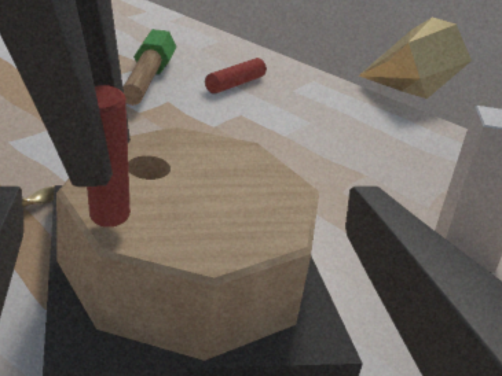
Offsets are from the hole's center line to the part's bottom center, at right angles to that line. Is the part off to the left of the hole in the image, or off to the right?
It's off to the left.
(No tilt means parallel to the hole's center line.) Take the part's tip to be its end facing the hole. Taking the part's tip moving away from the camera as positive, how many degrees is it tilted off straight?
8°
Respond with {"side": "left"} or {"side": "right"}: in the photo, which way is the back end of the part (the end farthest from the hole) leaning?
{"side": "left"}
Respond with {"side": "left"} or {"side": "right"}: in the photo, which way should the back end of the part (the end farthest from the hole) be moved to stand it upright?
{"side": "right"}
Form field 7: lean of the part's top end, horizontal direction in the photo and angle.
Left, 4°
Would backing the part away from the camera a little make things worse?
No
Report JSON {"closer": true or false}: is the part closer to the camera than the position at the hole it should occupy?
{"closer": true}
